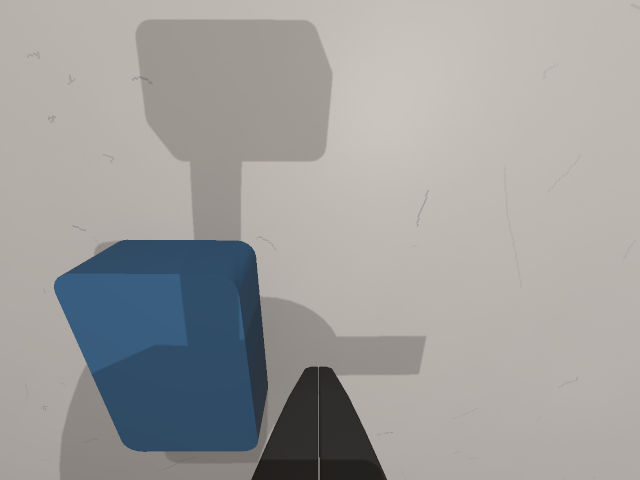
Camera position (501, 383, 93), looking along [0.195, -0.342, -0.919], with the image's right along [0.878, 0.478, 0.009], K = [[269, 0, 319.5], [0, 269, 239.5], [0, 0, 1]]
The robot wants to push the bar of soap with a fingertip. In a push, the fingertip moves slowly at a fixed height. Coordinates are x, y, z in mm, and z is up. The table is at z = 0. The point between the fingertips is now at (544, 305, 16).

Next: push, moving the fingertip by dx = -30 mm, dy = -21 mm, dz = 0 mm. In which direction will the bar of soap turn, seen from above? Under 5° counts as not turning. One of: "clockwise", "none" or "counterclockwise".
clockwise
